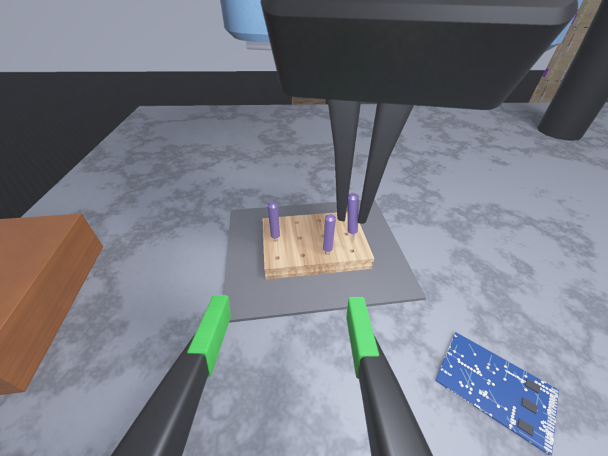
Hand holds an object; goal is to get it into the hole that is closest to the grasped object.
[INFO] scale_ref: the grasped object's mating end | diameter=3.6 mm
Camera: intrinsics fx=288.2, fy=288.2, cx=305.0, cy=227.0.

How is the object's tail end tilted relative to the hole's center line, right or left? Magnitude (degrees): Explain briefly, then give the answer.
Leading end at (352, 243)
50 mm back along its center line: (353, 195)
If it were straight, that would be at (360, 195)
The difference has a component of 7.5 px left
At about 1.37 px/mm, that's 7.5 / 1.37 = 5.5 mm
Its tail end leans asin(5.5 / 50) = 6° that way, so its leading end points right
Answer: Left, 6°
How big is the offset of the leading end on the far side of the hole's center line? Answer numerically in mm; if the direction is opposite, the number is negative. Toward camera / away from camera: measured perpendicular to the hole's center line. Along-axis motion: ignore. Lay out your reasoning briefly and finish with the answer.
Leading end at (352, 243), hole at (351, 250)
Gap along the axis ≈ 8.5 mm
Pushed straight in, it lands at (351, 250)
Its miss has a component of 0.3 px away from the camera
Scale that way ≈ 0.82 px/mm
Offset = 0.3 / 0.82 = 0.4 mm
Answer: 0.4
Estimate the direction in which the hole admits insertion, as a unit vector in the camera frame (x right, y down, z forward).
[-0.01, 0.74, 0.67]
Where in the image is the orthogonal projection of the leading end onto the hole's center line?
(352, 243)
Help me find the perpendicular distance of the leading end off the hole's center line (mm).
0.5 mm
